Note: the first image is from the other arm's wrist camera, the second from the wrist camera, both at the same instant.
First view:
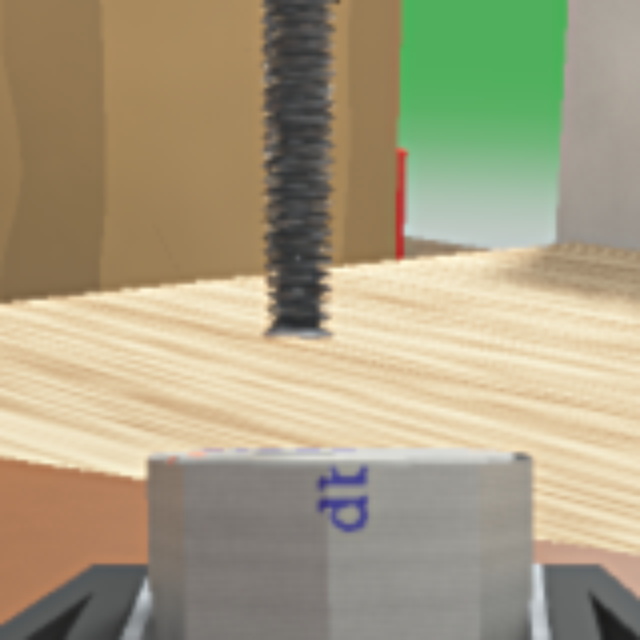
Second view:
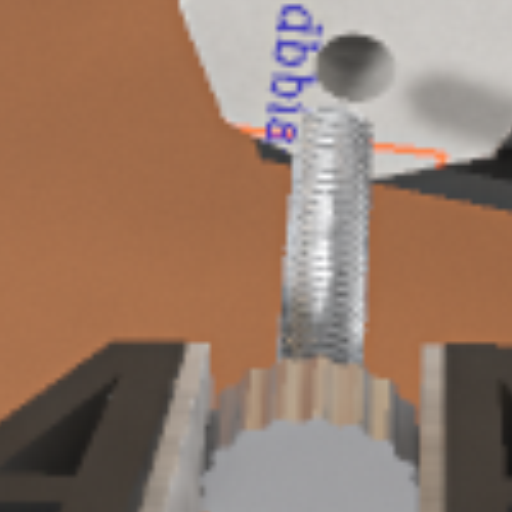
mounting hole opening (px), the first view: (294, 452)
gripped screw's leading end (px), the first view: (298, 337)
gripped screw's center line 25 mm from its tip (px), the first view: (298, 15)
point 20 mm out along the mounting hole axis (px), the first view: (291, 197)
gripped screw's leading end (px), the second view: (334, 133)
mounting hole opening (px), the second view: (355, 68)
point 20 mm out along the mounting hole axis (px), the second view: (346, 229)
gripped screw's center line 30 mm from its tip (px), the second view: (317, 402)
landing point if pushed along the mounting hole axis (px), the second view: (339, 63)
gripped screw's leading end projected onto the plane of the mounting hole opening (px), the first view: (299, 452)
